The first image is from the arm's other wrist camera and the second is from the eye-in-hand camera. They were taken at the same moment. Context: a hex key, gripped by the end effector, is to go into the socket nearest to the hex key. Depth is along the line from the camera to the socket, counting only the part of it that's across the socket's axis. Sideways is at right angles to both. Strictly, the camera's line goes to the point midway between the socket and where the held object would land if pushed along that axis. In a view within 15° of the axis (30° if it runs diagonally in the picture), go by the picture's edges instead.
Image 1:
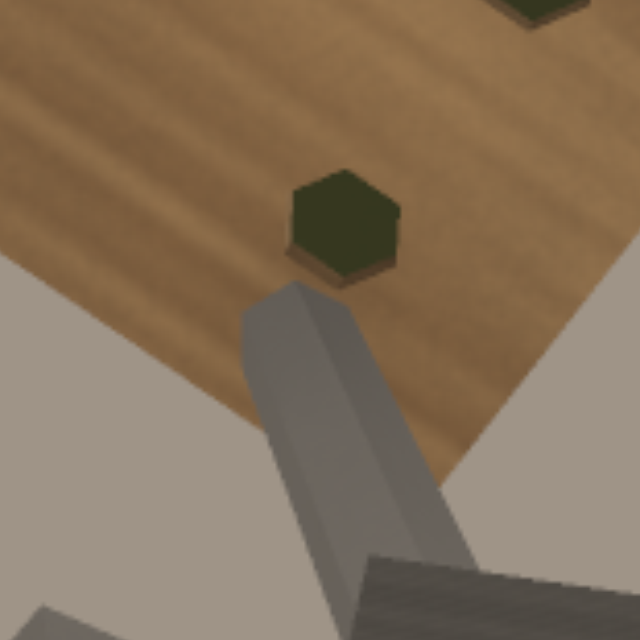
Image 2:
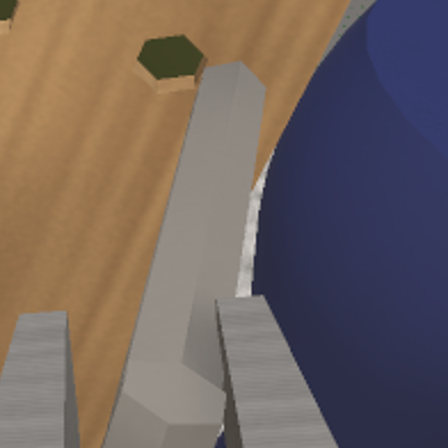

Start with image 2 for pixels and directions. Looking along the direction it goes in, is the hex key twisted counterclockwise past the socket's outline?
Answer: Yes.
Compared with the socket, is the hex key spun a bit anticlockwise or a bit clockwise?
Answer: anticlockwise
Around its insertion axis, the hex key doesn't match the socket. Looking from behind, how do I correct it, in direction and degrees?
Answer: Clockwise by 4°
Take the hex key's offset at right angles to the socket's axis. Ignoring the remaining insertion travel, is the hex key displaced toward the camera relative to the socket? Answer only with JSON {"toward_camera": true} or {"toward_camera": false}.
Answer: {"toward_camera": false}
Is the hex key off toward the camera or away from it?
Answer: away
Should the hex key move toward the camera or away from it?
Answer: toward
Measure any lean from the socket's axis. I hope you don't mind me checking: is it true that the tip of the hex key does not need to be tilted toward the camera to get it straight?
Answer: No
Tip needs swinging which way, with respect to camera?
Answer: Toward the camera.
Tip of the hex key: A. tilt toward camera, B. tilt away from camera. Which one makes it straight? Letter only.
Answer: A
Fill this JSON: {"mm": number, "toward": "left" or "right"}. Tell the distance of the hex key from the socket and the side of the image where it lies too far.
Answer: {"mm": 5.5, "toward": "right"}
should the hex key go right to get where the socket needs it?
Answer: no
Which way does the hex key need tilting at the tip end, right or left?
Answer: Left
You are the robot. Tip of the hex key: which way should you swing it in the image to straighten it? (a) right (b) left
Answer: b
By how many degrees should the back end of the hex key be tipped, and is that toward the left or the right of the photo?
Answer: 5°, toward the right.
